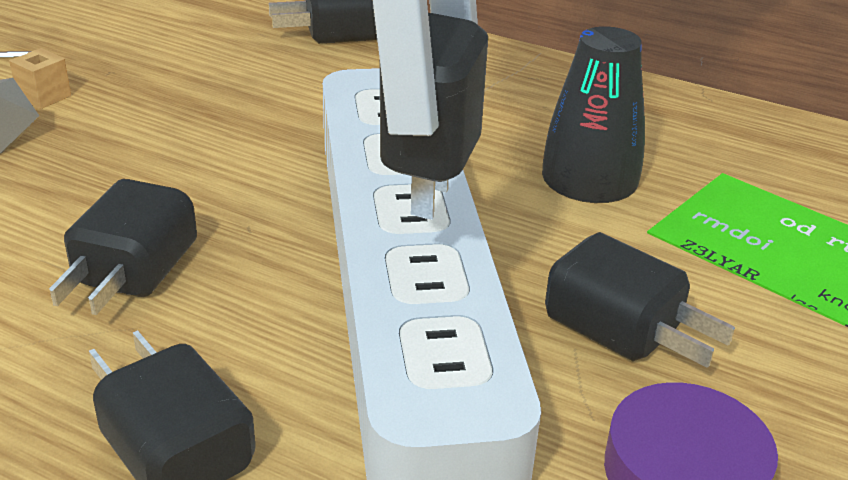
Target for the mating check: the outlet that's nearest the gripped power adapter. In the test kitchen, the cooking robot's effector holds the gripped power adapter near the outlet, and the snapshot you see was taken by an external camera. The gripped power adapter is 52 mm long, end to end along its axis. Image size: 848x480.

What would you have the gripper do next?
Tilt the gripped power adapter's rear end 6 deg away from the viewer, pivoting on its tip. Twist it 27 deg anticlockwise, as seen from its rear end. Shift the gripped power adapter 0.0077 m toward the viewer. Then push it straight in.
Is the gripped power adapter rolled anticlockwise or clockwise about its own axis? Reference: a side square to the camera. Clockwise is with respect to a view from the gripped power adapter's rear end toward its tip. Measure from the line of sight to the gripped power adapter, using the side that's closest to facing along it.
clockwise
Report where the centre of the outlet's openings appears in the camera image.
(426, 272)
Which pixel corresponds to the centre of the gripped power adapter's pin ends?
(429, 202)
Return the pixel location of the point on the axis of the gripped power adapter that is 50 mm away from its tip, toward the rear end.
(435, 46)
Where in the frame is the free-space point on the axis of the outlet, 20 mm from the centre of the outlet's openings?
(429, 214)
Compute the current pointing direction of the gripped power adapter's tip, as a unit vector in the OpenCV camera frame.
[-0.02, 0.75, 0.66]
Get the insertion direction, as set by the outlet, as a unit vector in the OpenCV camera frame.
[-0.03, 0.81, 0.58]
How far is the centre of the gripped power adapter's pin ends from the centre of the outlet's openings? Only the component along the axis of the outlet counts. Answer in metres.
0.0186 m
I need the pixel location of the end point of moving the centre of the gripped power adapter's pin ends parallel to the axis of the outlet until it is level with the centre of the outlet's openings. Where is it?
(427, 256)
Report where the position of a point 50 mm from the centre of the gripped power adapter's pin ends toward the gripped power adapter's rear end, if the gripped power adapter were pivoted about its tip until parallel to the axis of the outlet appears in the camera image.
(437, 37)
